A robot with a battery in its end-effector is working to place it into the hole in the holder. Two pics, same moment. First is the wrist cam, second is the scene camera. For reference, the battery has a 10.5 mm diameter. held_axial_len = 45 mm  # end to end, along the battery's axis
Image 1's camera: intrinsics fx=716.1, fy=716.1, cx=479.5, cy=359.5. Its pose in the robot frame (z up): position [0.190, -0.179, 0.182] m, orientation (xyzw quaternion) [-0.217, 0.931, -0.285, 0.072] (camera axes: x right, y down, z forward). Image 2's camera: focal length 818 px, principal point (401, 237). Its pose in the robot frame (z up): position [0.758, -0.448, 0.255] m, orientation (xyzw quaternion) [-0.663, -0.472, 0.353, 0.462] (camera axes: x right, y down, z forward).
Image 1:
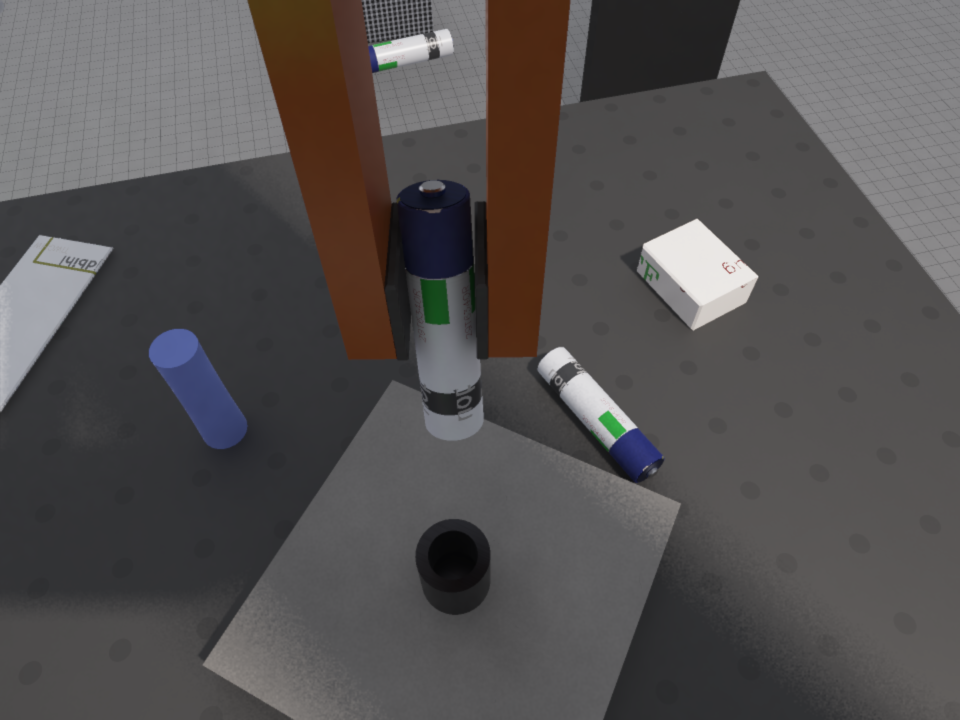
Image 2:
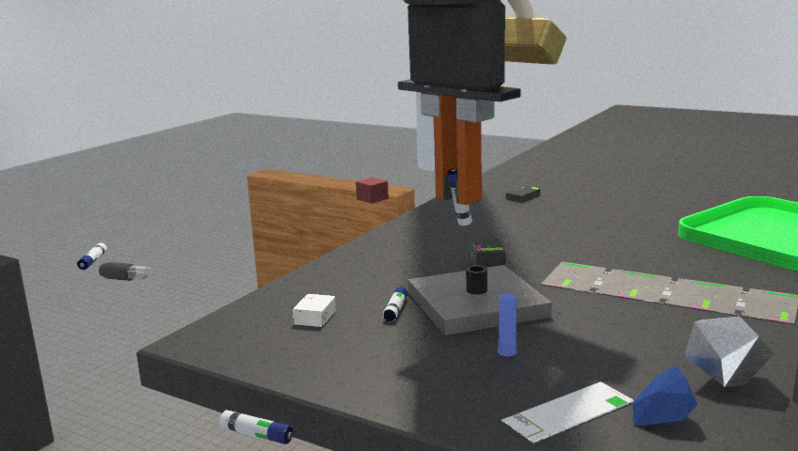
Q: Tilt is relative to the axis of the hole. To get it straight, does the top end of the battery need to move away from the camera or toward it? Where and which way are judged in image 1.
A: Toward
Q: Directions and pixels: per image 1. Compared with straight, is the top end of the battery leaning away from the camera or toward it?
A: Away
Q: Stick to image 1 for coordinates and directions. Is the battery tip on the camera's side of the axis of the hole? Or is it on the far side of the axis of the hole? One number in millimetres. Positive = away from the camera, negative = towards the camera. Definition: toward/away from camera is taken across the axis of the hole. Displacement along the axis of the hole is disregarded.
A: 10
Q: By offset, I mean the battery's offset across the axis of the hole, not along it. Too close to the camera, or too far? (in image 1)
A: Too far.
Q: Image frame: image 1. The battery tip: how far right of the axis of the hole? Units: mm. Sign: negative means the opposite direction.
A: 3
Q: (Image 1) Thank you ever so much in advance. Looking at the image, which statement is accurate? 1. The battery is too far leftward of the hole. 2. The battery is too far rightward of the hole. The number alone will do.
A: 2
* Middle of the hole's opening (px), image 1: (452, 554)
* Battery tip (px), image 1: (454, 421)
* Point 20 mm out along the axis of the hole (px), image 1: (448, 520)
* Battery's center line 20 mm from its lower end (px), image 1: (445, 331)
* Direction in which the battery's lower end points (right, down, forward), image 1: [0.05, 0.79, 0.61]
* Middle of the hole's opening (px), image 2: (476, 269)
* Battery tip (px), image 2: (465, 222)
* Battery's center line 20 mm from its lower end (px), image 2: (460, 199)
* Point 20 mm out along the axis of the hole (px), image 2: (476, 244)
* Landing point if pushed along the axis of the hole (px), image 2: (465, 272)
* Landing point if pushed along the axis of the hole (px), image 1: (461, 508)
